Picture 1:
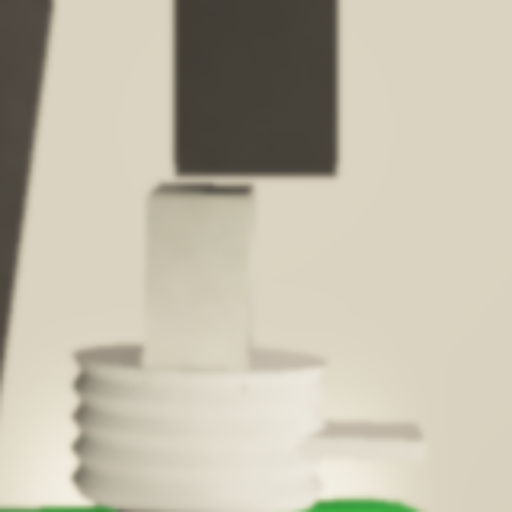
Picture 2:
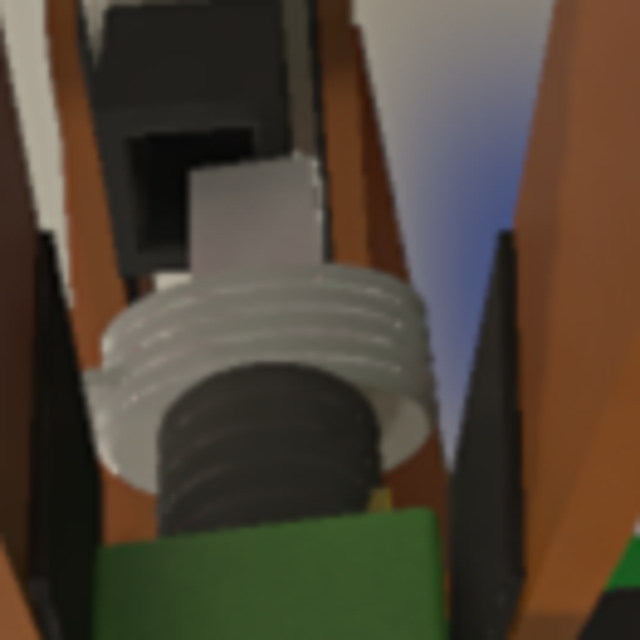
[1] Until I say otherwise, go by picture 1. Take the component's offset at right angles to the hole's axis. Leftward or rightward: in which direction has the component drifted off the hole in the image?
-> Leftward
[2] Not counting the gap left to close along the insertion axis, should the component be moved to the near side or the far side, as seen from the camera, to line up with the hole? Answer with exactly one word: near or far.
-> far
